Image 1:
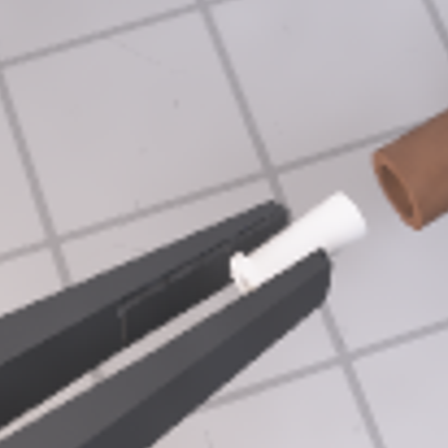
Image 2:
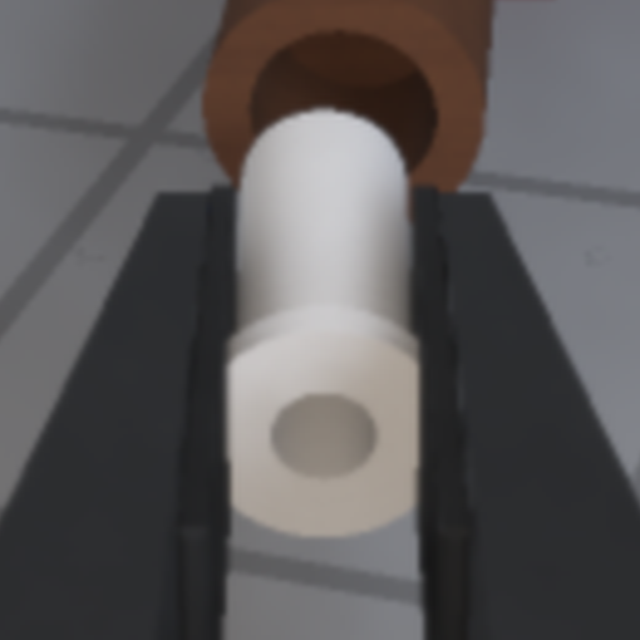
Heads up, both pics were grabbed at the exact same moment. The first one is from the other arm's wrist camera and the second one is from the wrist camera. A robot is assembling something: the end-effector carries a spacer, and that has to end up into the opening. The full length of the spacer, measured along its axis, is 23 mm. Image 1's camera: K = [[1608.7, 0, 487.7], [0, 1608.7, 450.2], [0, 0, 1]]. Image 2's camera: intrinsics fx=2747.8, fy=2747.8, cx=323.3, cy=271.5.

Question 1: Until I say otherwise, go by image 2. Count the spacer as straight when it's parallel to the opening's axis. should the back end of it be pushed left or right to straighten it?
left
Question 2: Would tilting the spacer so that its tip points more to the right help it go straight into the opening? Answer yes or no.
yes
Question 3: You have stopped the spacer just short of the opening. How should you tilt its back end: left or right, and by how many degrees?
Left, 5°
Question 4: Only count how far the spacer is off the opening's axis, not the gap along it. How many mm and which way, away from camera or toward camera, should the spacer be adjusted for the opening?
1 mm away from the camera.
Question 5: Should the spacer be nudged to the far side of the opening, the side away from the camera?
Yes
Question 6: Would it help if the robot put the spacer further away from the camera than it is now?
Yes
